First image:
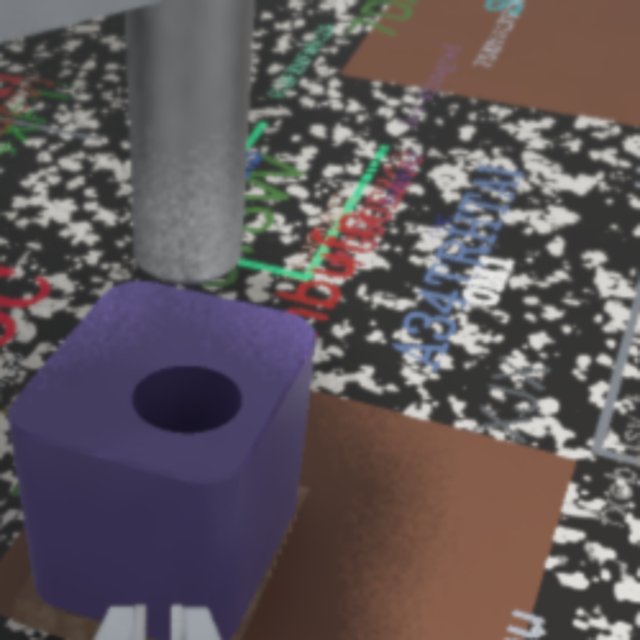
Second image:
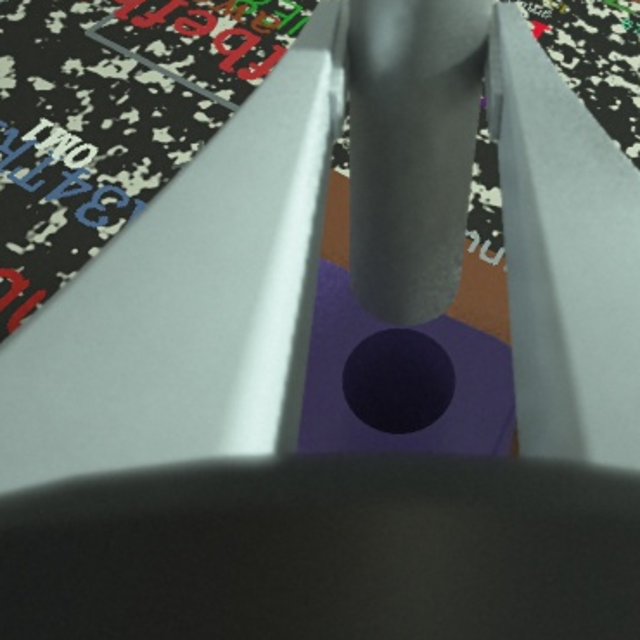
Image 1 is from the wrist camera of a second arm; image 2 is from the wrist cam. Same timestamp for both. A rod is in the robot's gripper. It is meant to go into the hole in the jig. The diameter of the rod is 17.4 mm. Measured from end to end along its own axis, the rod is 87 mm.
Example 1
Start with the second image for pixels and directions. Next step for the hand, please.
It's lined up and straight, so guide it straight in.
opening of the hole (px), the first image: (187, 398)
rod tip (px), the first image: (187, 260)
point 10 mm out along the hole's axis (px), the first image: (187, 351)
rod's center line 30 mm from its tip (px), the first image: (189, 60)
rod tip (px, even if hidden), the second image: (404, 282)
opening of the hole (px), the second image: (399, 378)
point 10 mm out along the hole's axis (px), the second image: (401, 345)
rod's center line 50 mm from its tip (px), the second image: (418, 33)
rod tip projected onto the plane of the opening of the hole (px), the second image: (399, 378)
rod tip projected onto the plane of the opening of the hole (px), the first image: (186, 398)
